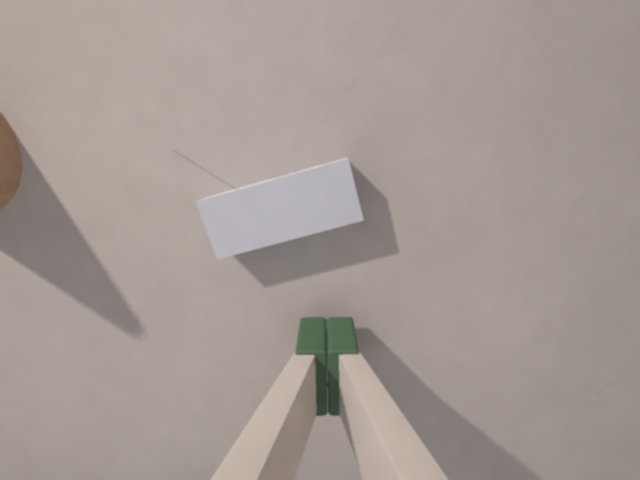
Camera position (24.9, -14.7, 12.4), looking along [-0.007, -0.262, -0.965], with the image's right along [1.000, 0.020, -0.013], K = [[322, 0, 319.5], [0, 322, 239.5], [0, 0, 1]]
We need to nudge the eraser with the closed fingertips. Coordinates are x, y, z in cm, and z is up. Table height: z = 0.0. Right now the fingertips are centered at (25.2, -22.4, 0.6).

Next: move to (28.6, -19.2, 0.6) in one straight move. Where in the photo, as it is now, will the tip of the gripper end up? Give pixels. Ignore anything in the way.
(415, 274)

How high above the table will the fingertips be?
0.6 cm

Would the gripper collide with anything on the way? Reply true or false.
false

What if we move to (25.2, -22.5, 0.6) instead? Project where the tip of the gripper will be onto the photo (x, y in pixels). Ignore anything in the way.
(326, 346)

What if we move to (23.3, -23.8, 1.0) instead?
(279, 380)

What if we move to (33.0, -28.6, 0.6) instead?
(491, 467)

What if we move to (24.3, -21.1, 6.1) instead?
(291, 427)

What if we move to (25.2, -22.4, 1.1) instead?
(327, 352)
